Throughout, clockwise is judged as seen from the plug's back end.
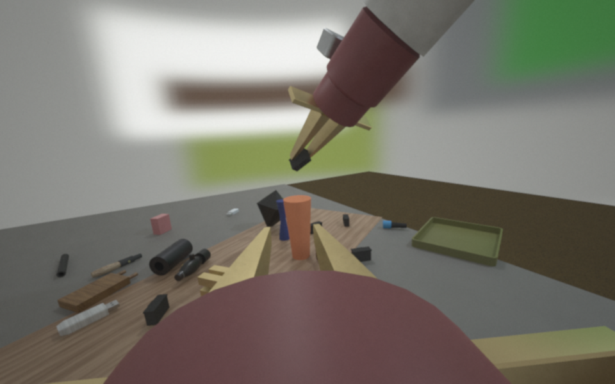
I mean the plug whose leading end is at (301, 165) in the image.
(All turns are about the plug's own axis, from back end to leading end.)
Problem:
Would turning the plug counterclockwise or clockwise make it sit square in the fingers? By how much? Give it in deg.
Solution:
Clockwise, 18°
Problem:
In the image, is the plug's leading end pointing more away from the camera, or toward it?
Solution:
Toward
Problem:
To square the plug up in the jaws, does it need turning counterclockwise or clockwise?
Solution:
Clockwise
